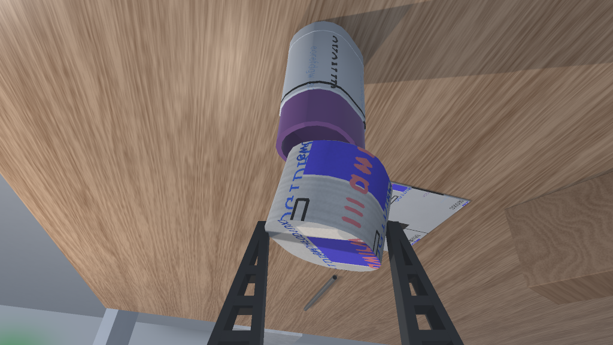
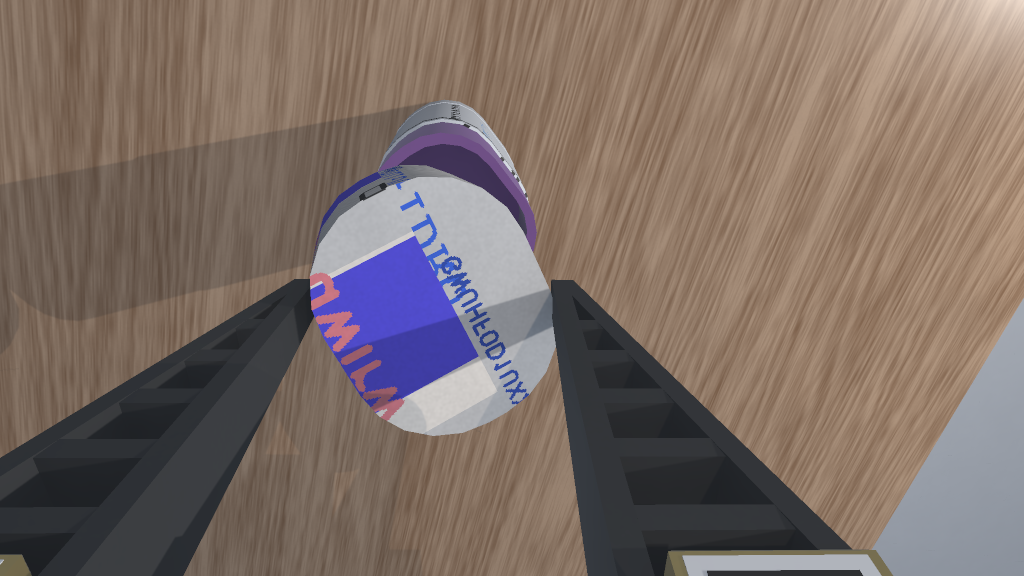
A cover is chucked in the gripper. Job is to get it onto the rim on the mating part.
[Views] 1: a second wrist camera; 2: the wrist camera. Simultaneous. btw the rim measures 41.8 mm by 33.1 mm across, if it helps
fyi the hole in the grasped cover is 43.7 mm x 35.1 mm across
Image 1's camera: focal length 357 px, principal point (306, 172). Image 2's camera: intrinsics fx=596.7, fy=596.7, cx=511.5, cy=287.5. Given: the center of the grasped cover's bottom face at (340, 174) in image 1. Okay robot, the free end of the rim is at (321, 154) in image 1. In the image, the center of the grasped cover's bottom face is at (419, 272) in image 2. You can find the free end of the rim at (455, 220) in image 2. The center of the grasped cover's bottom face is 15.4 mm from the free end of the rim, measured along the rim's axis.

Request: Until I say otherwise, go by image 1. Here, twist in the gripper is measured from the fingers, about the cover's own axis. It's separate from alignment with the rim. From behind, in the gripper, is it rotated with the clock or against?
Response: against

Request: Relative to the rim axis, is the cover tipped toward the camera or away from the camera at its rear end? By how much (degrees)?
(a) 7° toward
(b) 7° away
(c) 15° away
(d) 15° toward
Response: b

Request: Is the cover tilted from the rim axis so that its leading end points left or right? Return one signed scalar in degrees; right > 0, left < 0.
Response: +11

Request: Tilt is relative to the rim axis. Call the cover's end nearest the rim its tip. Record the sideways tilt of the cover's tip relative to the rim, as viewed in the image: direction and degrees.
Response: Right, 11°

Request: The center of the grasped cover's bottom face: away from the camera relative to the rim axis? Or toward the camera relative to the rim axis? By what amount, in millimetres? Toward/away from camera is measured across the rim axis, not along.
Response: 6.8 mm toward

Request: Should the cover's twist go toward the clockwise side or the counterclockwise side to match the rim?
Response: counterclockwise

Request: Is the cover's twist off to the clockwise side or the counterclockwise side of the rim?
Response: clockwise
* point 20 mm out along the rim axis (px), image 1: (319, 193)
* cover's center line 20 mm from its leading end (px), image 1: (329, 221)
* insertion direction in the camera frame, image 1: [0.07, -0.80, 0.59]
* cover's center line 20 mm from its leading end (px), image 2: (432, 296)
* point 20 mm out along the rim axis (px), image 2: (455, 247)
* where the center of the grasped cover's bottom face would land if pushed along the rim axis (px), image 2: (422, 249)
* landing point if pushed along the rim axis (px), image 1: (341, 145)
